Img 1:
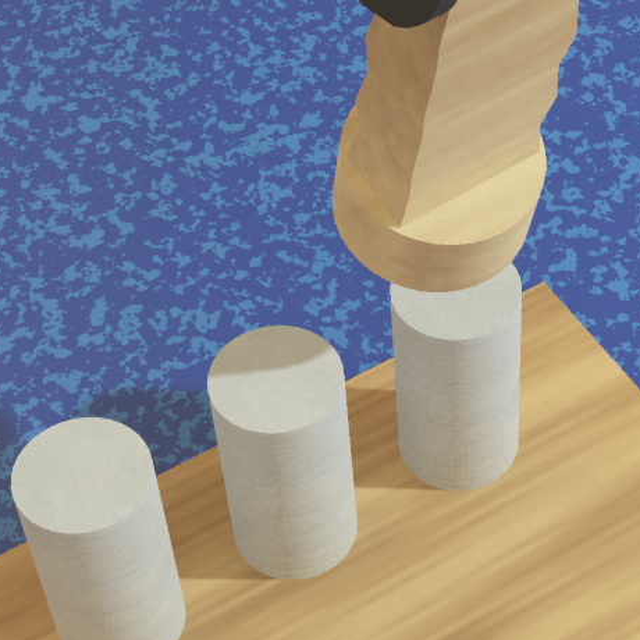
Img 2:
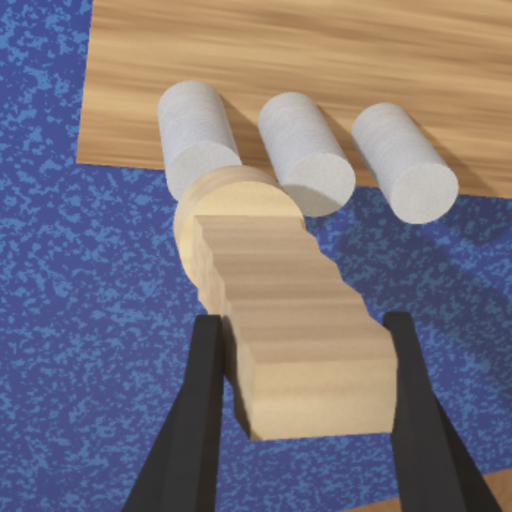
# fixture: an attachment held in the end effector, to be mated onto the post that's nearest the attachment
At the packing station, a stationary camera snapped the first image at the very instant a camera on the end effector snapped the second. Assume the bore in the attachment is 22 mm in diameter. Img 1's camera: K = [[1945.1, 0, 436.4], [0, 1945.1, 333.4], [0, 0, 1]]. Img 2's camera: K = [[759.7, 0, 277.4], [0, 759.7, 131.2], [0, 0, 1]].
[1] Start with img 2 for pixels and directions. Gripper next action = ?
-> Swing the attachment's tail end 5° left and 14° away from the camera, pivoting on its leading end. Shift the attachment 4.3 mm left and 1.3 mm toward the camera. Then push it straight on.
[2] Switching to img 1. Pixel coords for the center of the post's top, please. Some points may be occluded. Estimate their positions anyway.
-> [456, 288]
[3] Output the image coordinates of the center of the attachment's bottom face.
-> [431, 205]
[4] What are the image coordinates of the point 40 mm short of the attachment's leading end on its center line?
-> [467, 52]
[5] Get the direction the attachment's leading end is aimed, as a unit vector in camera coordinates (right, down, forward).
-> [-0.12, 0.46, 0.88]
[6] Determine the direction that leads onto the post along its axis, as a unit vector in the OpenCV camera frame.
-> [0.02, 0.63, 0.77]
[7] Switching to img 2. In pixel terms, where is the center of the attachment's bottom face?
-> [233, 222]
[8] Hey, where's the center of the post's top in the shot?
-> [205, 176]
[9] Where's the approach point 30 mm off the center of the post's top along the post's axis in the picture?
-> [219, 239]
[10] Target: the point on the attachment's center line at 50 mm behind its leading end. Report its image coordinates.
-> [280, 311]
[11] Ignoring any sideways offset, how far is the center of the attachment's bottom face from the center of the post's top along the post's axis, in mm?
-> 22.7 mm
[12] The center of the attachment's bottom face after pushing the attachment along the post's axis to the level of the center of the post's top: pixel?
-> [221, 176]
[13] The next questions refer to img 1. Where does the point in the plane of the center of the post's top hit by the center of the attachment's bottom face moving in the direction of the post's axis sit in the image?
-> [434, 302]
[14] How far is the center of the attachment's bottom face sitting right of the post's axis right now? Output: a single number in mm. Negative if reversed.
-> -3.6
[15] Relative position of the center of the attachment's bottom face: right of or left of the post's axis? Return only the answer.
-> left
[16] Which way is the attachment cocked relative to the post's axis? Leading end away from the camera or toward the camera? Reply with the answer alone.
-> away
